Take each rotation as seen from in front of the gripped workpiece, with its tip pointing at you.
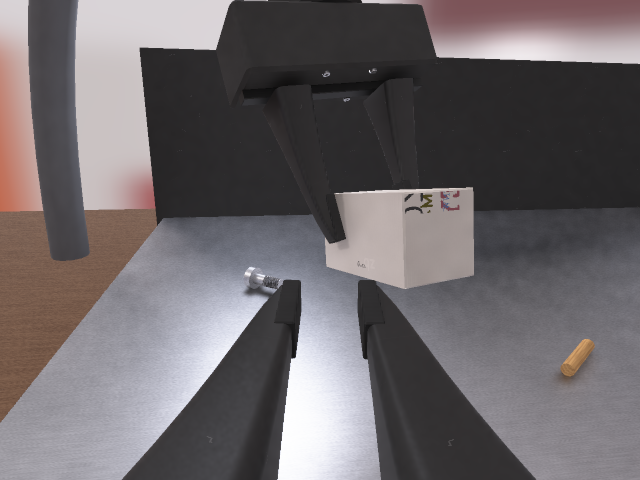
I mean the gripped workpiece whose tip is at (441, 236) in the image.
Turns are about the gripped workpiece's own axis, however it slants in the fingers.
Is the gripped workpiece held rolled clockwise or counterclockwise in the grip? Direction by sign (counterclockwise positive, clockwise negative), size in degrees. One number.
-6
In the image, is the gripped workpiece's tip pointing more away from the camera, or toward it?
Toward
